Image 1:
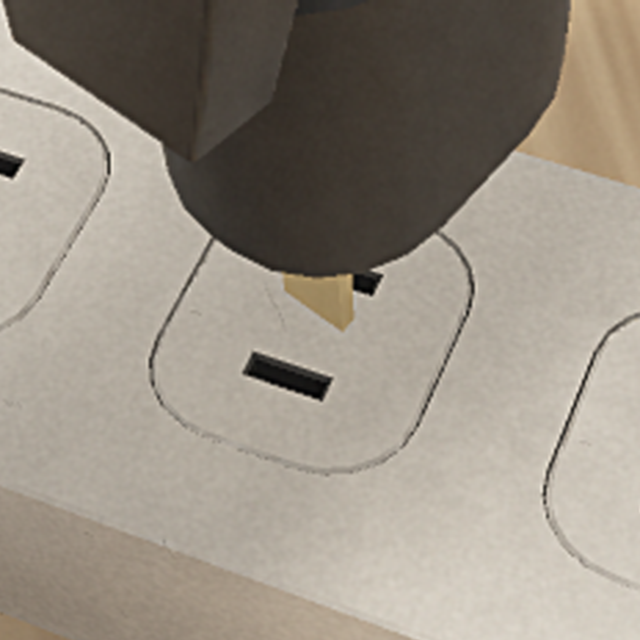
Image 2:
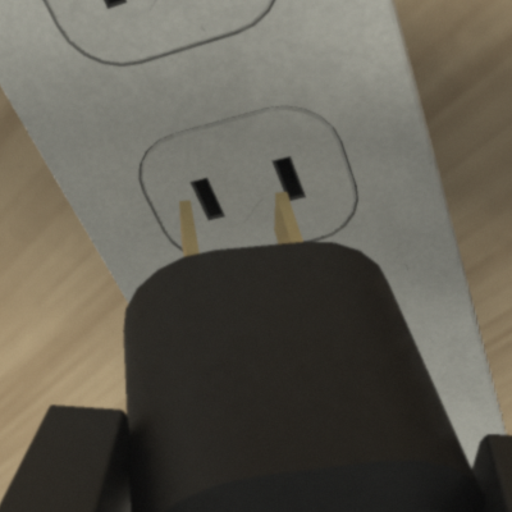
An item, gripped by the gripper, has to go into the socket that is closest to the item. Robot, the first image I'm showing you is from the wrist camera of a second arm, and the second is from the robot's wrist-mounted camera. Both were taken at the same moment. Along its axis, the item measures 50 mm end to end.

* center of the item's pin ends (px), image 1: (369, 253)
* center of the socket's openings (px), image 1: (313, 323)
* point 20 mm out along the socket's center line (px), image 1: (334, 158)
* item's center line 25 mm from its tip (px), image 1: (360, 58)
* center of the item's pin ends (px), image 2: (232, 213)
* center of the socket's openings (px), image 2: (247, 189)
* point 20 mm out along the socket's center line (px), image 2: (238, 282)
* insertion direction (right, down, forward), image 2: [0.09, -0.59, 0.80]
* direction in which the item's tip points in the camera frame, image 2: [-0.13, -0.58, 0.81]
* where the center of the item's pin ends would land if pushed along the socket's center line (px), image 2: (238, 167)
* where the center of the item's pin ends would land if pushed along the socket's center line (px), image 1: (356, 337)
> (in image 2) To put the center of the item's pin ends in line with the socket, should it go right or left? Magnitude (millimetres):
right, 2 mm
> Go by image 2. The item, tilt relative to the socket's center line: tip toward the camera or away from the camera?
away
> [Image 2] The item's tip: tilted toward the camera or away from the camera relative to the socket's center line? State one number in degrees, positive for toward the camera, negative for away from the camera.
-2
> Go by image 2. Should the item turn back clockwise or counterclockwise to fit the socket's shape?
counterclockwise
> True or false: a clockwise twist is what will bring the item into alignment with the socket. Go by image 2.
False
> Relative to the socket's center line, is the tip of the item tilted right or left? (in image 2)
left
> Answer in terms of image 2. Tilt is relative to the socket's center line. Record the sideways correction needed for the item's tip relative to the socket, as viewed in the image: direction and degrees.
Right, 12°
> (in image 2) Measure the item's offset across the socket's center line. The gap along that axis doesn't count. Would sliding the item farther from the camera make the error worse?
No
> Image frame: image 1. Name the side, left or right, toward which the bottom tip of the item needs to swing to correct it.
left
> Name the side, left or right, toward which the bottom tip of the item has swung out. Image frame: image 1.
right
